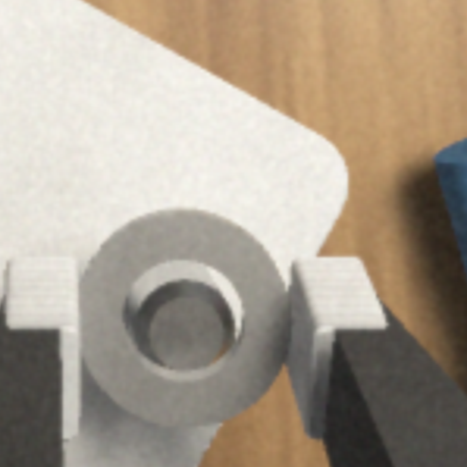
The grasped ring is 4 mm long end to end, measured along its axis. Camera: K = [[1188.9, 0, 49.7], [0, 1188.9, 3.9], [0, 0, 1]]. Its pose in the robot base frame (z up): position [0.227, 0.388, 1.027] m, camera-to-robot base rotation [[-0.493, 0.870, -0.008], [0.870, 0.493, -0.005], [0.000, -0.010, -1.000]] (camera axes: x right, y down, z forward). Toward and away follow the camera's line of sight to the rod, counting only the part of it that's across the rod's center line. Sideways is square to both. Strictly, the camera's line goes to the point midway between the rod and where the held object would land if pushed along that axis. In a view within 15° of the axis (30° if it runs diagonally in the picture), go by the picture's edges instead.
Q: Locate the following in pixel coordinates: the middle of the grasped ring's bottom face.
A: (182, 312)
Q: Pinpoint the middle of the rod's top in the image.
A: (186, 334)
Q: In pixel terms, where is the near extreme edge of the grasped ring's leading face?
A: (140, 215)
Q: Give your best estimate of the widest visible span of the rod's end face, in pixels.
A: 75 px
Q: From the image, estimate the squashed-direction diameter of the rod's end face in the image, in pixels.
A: 74 px
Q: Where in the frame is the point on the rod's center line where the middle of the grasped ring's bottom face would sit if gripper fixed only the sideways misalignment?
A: (187, 337)
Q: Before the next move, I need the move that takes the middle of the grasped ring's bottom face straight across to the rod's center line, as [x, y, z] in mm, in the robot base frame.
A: [2.6, 2.3, 0.0]
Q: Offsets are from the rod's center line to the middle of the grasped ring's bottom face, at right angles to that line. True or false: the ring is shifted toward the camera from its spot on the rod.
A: True
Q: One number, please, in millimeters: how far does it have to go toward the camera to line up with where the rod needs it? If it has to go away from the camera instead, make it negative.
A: -3.4 mm
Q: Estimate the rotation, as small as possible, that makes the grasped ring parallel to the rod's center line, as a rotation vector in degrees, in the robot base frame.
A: [-4, -4, 0]
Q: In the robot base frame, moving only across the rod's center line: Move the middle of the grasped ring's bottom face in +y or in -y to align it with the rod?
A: +y
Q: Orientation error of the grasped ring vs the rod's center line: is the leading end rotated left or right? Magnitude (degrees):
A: Right, 6°
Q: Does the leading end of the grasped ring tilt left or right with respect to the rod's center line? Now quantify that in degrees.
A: Right, 6°
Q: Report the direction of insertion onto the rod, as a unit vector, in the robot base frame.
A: [0.00, 0.00, -1.00]
